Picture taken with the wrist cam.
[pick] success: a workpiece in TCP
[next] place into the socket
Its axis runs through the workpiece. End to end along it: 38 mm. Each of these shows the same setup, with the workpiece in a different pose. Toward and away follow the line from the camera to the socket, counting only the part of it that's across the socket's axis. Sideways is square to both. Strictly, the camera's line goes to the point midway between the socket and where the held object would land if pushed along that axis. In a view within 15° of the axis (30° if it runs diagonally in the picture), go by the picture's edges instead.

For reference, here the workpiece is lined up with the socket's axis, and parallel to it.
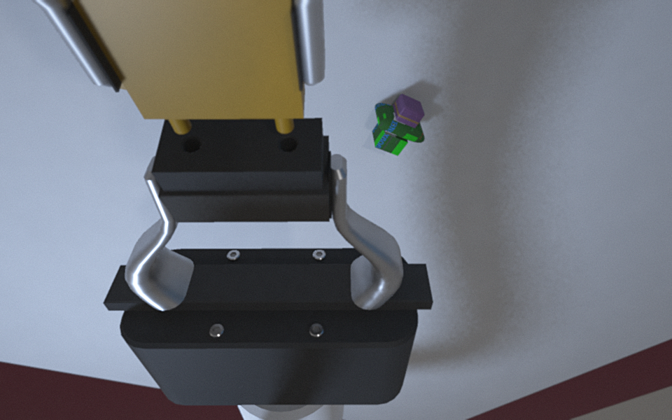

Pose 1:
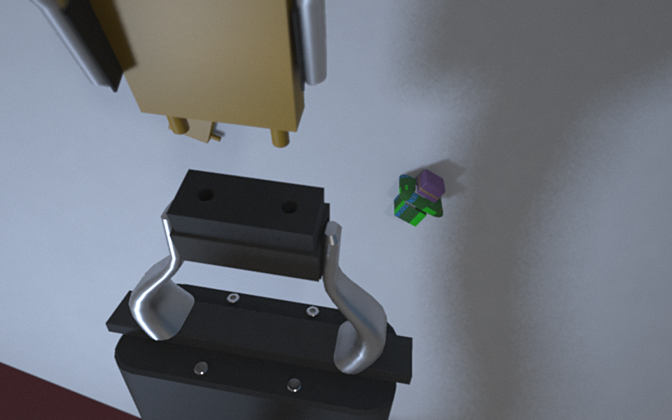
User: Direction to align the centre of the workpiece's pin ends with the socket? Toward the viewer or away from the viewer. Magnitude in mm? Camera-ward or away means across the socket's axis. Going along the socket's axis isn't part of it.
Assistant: Toward, 0.1 mm
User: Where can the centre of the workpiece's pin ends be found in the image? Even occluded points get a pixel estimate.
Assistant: (230,137)
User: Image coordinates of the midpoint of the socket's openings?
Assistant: (247,200)
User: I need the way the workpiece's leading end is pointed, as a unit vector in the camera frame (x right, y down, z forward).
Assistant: [-0.01, 0.59, 0.81]

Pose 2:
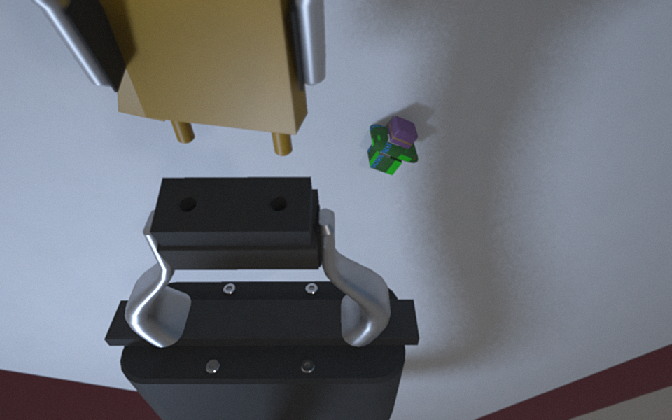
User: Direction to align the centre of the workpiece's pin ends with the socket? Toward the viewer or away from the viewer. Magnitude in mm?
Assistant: Toward, 2.3 mm
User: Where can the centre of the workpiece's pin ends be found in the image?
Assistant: (234,146)
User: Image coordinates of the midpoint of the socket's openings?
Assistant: (233,203)
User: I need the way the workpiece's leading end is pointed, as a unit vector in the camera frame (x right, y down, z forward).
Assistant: [0.04, 0.71, 0.70]

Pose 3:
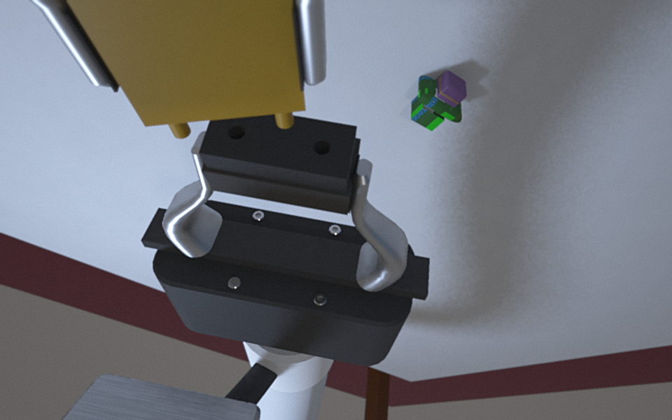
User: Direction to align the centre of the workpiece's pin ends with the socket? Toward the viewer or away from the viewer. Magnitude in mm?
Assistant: Away, 2.9 mm
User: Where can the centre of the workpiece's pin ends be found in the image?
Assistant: (234,128)
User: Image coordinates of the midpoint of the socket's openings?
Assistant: (279,139)
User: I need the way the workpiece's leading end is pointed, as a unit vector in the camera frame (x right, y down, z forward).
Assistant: [0.01, 0.48, 0.88]

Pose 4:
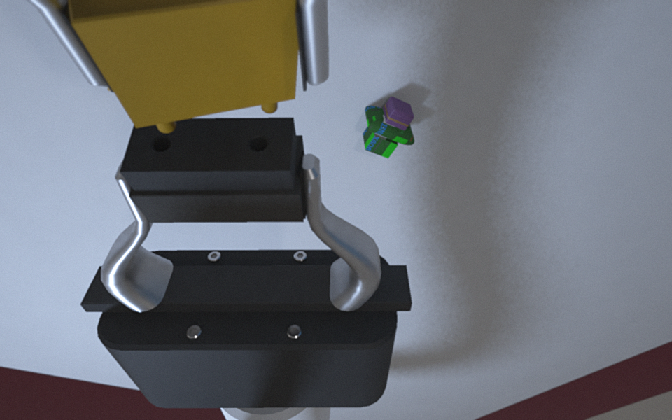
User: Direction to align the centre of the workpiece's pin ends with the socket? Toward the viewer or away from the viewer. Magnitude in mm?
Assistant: Toward, 1.3 mm
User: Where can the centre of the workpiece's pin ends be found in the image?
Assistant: (219,117)
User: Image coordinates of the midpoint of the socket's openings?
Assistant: (209,143)
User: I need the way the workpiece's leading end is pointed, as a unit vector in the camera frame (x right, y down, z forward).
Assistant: [-0.13, 0.33, 0.94]

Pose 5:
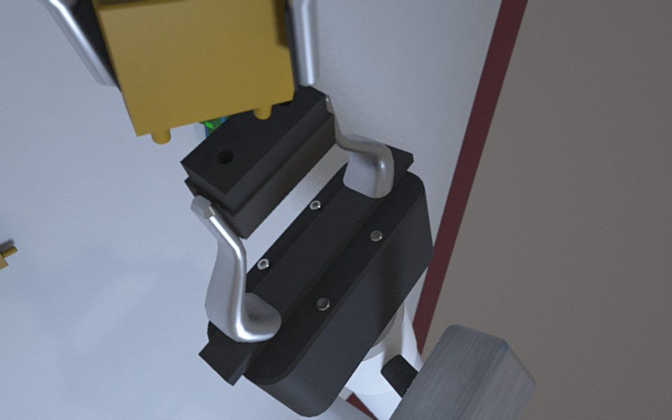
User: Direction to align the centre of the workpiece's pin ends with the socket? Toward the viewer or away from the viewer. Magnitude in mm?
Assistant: Away, 6.6 mm
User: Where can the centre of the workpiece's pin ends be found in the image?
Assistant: (214,125)
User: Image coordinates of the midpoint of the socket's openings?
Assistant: (255,126)
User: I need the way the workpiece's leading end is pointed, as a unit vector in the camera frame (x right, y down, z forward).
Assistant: [-0.23, 0.45, 0.86]

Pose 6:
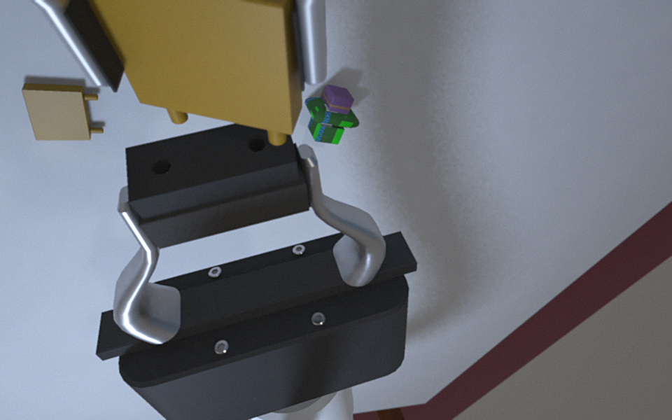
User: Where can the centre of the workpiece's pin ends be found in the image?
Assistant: (228,129)
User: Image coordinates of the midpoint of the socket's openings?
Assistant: (209,154)
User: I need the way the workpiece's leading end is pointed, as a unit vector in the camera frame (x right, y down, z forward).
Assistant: [-0.04, 0.50, 0.87]

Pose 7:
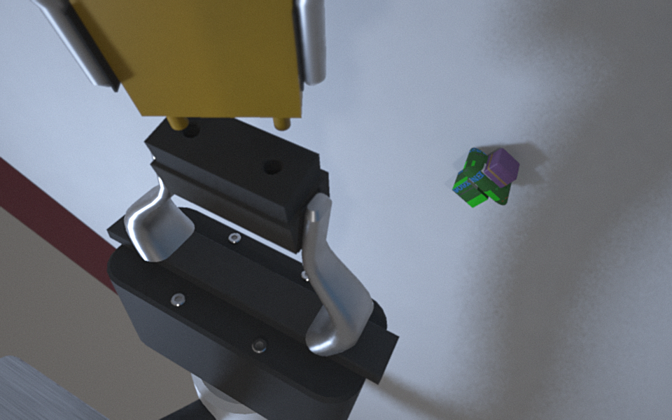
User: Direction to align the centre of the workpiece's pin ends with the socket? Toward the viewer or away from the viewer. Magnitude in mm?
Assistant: Toward, 1.9 mm
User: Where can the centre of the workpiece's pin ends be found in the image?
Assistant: (231,125)
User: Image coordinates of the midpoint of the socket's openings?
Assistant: (230,147)
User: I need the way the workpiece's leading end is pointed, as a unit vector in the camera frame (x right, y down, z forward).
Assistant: [-0.02, 0.43, 0.90]
